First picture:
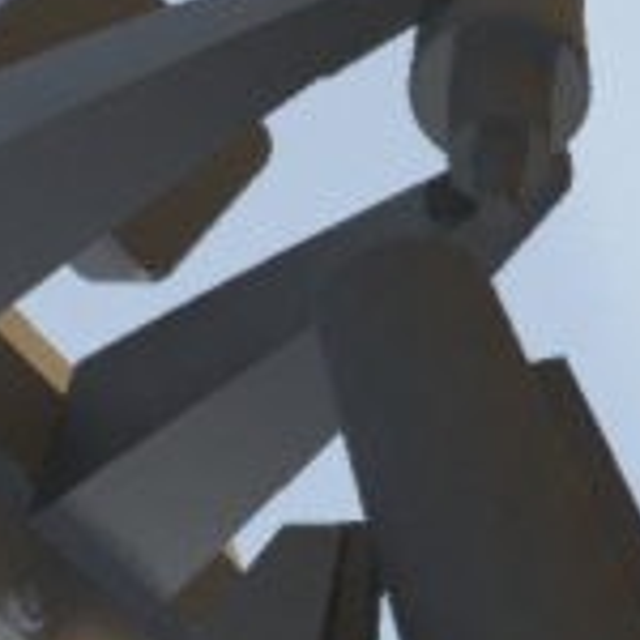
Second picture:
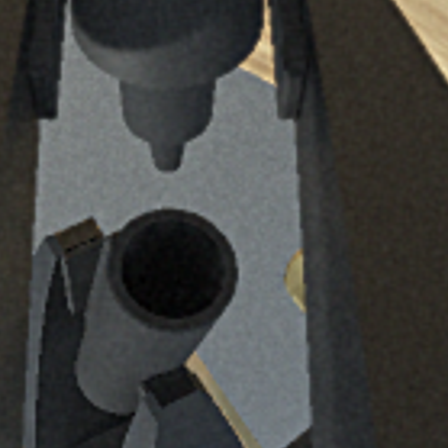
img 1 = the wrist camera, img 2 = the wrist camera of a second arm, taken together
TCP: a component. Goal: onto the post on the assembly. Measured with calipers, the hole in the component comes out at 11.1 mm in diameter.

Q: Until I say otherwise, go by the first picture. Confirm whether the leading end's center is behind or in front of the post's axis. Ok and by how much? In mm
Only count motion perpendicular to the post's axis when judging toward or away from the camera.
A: behind, 4.0 mm

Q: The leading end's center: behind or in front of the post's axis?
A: behind

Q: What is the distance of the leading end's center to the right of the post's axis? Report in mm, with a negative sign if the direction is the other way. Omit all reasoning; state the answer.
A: -6.6

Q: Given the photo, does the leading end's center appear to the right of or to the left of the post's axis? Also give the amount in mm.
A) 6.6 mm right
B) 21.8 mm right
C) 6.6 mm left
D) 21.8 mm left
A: C

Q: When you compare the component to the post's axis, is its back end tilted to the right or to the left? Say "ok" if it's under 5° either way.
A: right

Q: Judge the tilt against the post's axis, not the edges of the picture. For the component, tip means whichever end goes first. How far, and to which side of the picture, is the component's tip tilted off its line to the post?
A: 15.4° to the left

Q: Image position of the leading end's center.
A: (405, 313)

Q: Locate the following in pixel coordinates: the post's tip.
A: (497, 212)

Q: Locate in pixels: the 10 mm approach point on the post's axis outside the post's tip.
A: (496, 284)

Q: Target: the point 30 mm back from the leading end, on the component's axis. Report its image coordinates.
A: (509, 602)

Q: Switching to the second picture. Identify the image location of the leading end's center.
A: (173, 268)

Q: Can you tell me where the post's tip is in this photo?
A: (167, 161)

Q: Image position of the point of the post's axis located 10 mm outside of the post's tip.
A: (167, 215)

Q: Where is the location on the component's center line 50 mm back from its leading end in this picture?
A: (123, 366)

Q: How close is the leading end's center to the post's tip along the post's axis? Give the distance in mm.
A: 8.7 mm

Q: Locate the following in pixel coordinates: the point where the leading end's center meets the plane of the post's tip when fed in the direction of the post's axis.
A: (173, 223)

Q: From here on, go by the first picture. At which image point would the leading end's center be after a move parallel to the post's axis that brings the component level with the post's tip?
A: (412, 249)
